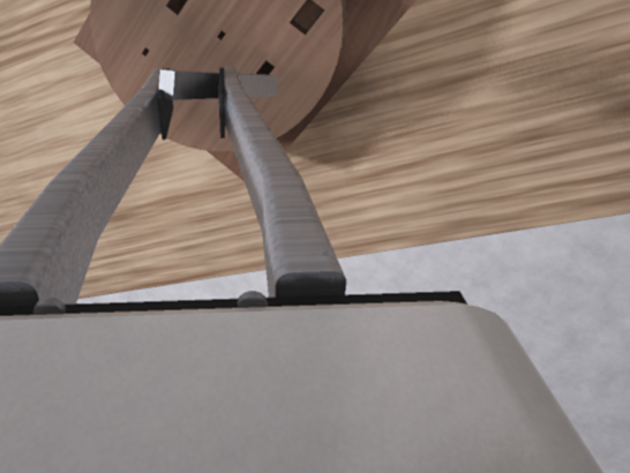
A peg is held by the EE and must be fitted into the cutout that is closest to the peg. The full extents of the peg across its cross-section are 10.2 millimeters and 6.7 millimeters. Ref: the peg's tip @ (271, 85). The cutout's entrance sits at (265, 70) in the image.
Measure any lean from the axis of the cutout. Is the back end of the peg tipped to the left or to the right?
left
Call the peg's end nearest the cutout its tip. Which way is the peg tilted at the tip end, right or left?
Right
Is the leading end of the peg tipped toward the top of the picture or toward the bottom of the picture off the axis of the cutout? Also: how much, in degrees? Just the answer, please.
11 degrees down
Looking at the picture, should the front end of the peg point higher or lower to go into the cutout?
higher
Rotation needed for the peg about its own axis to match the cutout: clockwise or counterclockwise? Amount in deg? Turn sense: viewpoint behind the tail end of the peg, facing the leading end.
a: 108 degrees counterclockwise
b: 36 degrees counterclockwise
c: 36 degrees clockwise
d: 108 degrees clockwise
c
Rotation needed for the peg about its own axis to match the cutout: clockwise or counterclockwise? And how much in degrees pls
36 degrees clockwise
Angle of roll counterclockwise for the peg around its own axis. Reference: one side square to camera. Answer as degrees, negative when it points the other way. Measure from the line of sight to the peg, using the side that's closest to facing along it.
-6
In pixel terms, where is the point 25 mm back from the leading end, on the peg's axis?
(245, 85)
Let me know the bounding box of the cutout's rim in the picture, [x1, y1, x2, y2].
[255, 59, 275, 80]
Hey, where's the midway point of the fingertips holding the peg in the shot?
(196, 88)
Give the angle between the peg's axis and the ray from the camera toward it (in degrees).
28
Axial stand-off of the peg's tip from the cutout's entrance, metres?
0.0388 m
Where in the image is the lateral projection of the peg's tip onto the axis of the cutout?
(249, 84)
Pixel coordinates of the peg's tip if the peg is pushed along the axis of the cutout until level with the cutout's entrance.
(284, 70)
